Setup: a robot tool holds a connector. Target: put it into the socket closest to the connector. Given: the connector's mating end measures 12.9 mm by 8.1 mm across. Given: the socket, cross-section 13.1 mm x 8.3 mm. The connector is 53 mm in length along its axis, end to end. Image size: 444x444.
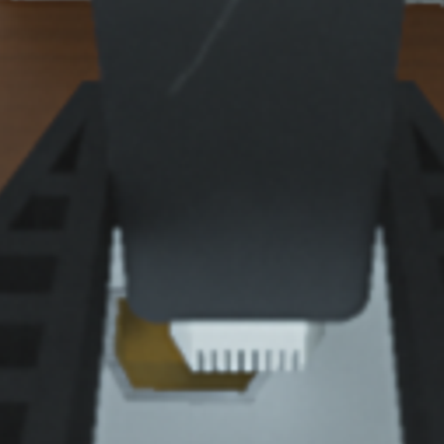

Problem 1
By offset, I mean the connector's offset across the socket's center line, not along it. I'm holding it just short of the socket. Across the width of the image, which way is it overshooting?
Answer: To the right.

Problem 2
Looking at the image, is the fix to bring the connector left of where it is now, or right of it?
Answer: The fix is to bring it left.

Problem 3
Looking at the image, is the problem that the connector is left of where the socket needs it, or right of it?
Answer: It's right of it.

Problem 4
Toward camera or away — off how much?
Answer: 1.3 mm away from the camera.

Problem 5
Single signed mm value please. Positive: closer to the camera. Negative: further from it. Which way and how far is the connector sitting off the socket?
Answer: -1.3

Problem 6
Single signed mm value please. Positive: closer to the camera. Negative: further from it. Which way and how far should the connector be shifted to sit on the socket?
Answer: 1.3
